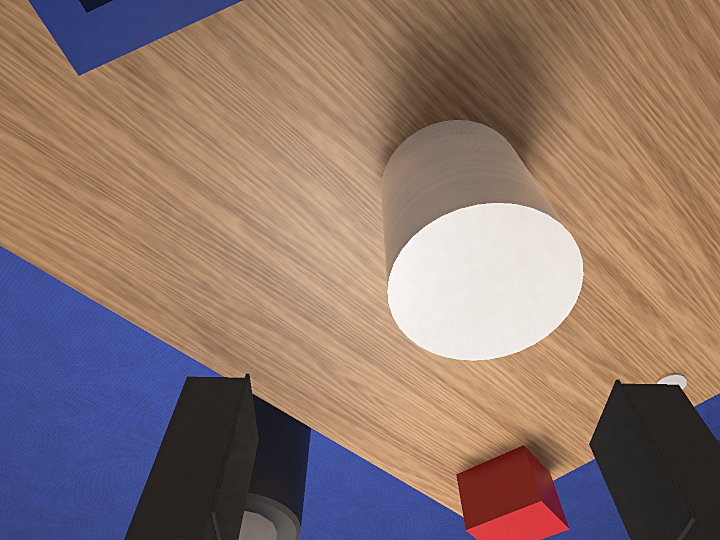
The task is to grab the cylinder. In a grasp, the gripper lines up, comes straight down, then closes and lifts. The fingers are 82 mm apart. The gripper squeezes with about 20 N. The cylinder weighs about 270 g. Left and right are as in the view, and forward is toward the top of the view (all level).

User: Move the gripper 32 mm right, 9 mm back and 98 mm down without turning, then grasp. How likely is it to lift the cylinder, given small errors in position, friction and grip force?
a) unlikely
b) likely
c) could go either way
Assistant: b

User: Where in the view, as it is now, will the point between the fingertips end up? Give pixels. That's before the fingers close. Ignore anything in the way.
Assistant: (480, 235)

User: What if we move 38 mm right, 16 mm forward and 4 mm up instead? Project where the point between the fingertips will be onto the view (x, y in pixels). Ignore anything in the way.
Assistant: (615, 376)

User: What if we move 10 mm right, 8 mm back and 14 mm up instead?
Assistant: (476, 484)
